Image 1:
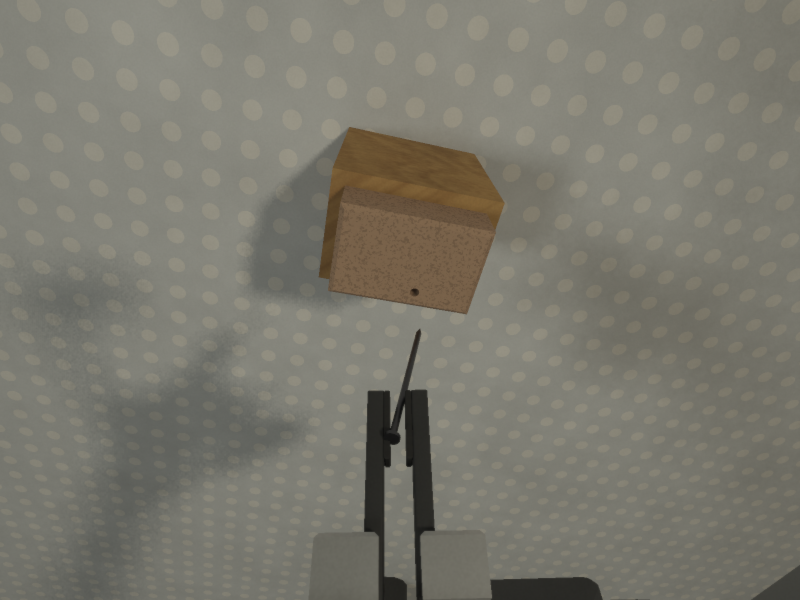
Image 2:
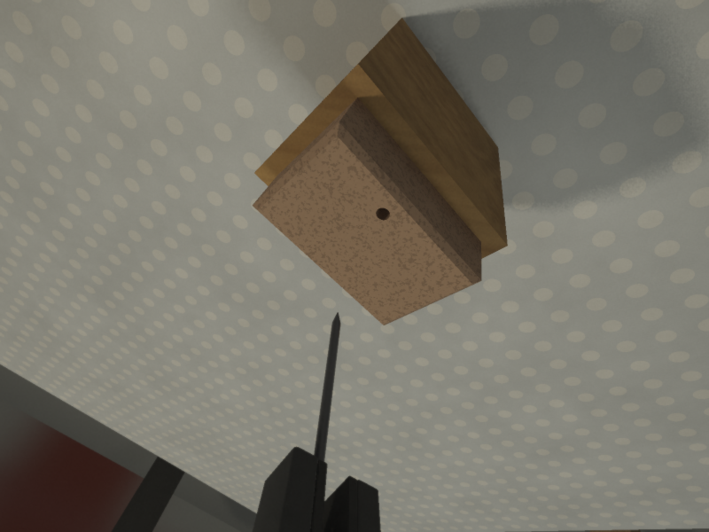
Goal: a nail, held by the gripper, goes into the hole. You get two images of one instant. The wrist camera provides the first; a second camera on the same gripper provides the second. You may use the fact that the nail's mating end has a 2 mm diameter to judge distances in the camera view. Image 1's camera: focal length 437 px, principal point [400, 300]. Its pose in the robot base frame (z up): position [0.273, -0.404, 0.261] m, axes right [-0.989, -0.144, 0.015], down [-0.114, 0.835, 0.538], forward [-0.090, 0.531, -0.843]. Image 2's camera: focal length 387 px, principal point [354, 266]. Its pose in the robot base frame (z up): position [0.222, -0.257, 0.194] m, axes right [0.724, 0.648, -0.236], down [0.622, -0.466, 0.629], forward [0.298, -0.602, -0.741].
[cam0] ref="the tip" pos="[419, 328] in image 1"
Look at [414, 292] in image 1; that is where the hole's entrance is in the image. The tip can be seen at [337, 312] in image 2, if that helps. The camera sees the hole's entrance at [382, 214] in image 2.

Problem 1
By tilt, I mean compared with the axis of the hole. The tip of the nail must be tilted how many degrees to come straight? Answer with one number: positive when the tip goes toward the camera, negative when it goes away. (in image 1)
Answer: +2°
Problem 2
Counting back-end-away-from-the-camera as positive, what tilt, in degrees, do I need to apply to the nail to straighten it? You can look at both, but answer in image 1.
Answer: 2 degrees
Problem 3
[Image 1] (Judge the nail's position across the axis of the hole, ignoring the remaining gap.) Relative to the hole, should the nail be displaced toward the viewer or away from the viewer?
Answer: Away from the viewer
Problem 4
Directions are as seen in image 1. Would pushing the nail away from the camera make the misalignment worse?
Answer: No
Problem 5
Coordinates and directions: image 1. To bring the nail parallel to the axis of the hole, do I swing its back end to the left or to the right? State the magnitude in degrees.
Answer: Right, 11 degrees
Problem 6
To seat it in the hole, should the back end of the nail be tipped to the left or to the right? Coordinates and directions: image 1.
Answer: right
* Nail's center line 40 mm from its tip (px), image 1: [398, 413]
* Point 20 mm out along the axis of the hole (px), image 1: [416, 319]
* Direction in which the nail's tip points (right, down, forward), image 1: [0.18, -0.52, 0.83]
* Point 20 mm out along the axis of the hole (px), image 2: [367, 258]
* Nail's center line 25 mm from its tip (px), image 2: [323, 426]
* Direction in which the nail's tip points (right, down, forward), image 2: [0.07, -0.73, 0.68]
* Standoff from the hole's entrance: 34 mm
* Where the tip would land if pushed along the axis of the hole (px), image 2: [369, 227]
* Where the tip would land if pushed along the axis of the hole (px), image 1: [415, 279]
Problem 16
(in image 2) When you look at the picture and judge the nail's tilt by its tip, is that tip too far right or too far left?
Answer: The tip is too far left.
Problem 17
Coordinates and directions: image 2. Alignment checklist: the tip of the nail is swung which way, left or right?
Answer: left
